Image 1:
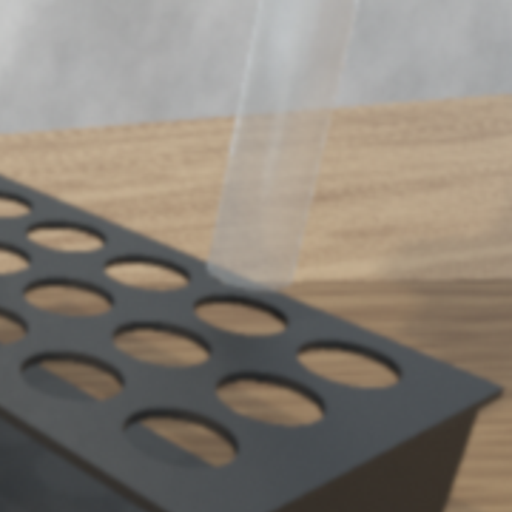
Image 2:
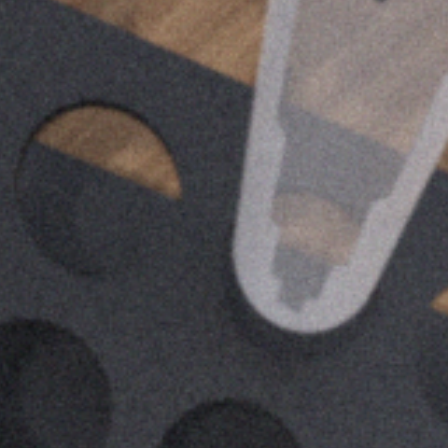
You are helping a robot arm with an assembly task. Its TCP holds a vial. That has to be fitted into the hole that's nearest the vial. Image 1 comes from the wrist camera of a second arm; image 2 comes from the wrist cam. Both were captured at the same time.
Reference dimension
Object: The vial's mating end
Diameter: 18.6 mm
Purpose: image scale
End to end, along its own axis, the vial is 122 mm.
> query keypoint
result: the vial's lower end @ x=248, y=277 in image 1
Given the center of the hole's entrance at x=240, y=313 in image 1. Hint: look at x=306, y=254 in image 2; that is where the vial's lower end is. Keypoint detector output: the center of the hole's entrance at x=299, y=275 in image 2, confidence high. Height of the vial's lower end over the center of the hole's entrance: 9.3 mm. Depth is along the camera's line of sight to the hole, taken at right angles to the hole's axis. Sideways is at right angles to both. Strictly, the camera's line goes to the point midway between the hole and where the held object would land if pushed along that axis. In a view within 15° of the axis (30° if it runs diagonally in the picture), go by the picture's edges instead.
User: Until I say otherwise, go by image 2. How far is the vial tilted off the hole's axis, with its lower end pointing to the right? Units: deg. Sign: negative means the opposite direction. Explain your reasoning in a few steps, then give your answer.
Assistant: Lower end at x=306, y=254
50 mm back along its center line: x=357, y=91
If it were straight, that would be at x=360, y=89
The difference has a component of 1.6 px to the left
At about 10.97 px/mm, that's 1.6 / 10.97 = 0.1 mm
Its upper end leans asin(0.1 / 50) = 0° that way
Answer: 0

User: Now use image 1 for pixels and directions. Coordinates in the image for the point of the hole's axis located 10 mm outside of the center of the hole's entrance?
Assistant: x=249, y=274

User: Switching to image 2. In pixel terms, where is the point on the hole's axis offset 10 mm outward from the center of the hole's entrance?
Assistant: x=307, y=252

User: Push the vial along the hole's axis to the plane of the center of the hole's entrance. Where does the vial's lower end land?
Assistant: x=299, y=276

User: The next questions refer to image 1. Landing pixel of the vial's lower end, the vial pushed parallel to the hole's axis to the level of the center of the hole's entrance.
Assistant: x=240, y=313
